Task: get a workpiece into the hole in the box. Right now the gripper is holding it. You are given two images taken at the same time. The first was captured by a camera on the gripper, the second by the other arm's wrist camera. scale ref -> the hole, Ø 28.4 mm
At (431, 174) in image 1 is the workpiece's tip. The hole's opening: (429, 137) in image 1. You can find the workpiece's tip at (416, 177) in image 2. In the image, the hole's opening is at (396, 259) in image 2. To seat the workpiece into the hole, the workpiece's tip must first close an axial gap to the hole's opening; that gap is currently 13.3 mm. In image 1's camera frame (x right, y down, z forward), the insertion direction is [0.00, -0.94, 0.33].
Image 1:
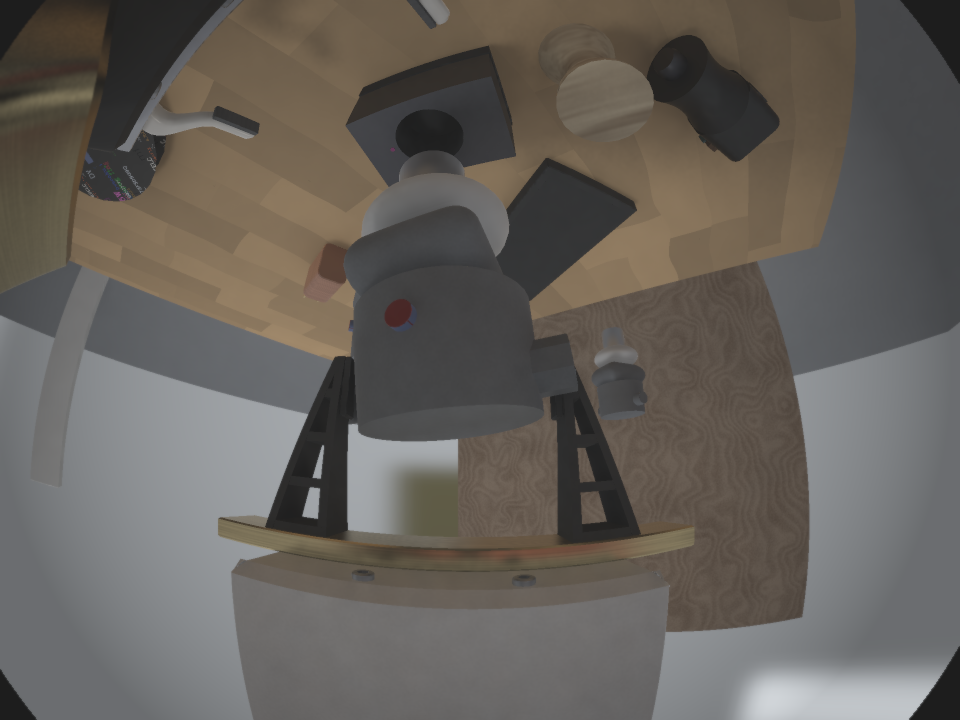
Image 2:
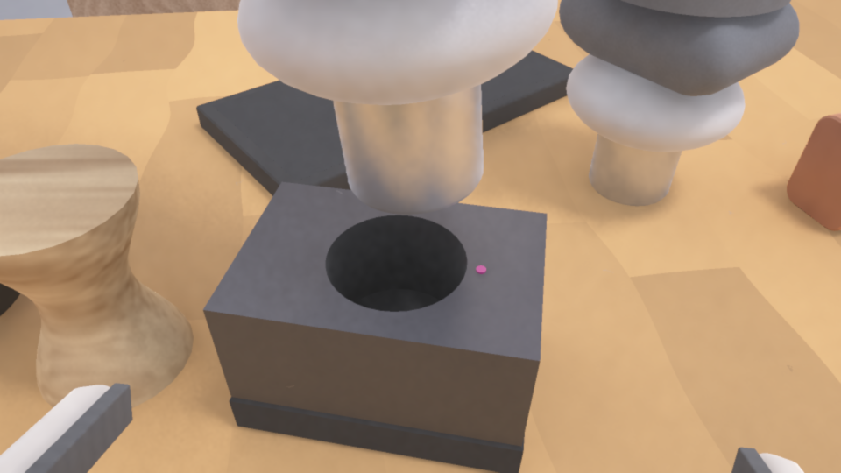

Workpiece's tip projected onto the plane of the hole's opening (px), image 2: (415, 228)
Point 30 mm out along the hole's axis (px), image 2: (393, 128)

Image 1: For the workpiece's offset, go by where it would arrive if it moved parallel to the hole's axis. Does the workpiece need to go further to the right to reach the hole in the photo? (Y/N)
N

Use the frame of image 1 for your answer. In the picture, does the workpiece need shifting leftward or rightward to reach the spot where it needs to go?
It needs shifting leftward.
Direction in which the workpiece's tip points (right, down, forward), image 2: [0.09, 0.79, 0.61]
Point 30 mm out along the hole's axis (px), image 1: (422, 181)
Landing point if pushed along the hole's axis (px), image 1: (434, 156)
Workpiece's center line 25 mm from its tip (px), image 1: (434, 216)

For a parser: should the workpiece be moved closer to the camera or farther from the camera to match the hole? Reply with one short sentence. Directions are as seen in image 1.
It should be moved closer to the camera.

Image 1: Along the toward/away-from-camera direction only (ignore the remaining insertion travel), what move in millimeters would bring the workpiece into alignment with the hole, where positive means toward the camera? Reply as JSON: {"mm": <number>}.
{"mm": 9.9}

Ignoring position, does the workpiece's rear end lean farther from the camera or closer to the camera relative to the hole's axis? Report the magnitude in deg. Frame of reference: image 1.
1° closer
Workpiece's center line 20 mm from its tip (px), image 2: (405, 82)
